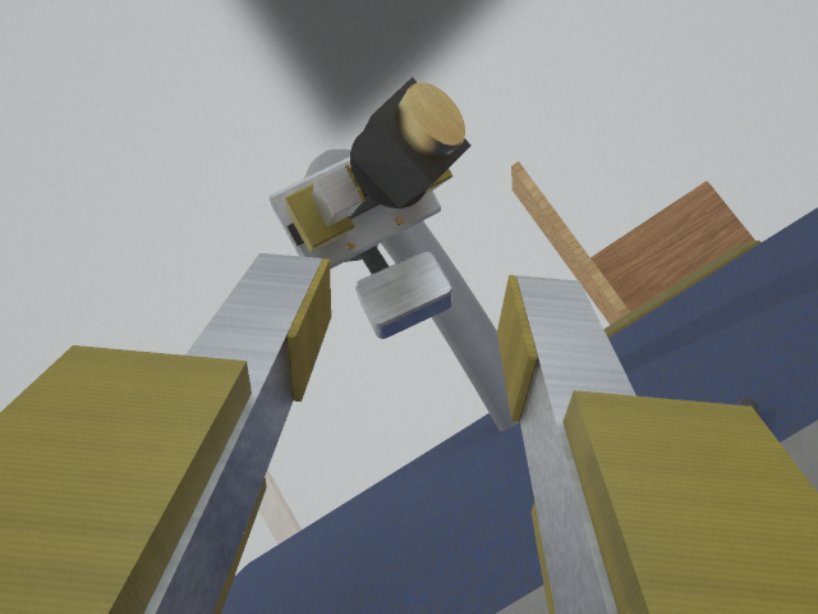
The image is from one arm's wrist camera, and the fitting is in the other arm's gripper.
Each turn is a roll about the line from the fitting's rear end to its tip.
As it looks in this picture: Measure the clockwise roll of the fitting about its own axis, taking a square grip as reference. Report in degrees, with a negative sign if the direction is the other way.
-17.0
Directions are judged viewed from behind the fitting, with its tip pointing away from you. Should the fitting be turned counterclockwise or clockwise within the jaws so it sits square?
counterclockwise
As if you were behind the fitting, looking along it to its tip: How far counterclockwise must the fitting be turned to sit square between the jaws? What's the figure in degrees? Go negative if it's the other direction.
17.0
